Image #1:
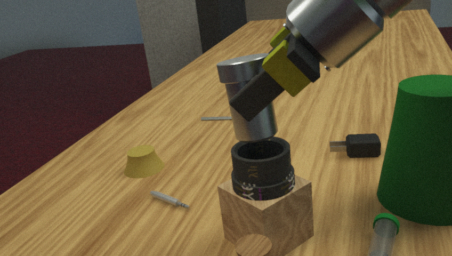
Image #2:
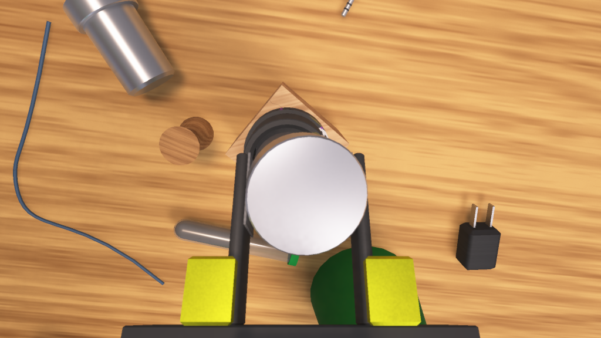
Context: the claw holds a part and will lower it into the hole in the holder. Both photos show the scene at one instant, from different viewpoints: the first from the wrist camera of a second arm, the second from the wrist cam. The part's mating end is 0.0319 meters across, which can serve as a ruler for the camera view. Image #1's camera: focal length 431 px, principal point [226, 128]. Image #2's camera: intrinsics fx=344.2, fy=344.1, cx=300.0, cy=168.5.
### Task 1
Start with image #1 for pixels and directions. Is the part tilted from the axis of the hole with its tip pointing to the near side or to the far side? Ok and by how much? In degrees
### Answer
Near side, 7°

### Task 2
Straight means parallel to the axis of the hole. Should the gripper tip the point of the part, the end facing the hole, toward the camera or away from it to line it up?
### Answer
Away from it

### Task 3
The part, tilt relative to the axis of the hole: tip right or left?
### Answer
Right

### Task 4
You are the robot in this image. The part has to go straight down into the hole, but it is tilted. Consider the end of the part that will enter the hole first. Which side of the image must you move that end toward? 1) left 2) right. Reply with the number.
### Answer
1

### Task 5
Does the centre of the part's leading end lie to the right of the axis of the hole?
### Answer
No

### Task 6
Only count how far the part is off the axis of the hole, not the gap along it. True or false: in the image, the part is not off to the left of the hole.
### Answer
False
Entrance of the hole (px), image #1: [260, 147]
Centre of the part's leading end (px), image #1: [257, 136]
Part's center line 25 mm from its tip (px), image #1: [251, 103]
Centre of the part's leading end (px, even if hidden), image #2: [287, 165]
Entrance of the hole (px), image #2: [287, 163]
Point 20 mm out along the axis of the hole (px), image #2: [287, 175]
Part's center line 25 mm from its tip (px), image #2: [294, 176]
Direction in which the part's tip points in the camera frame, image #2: [-0.15, -0.18, 0.97]
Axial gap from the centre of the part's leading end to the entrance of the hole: 9.4 mm
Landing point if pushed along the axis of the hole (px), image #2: [287, 160]
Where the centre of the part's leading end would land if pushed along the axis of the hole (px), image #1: [258, 147]

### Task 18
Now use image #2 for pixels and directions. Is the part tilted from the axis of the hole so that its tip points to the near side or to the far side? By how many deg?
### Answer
Far side, 6°

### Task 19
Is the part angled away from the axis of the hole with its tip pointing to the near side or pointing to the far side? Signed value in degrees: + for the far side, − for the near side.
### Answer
6
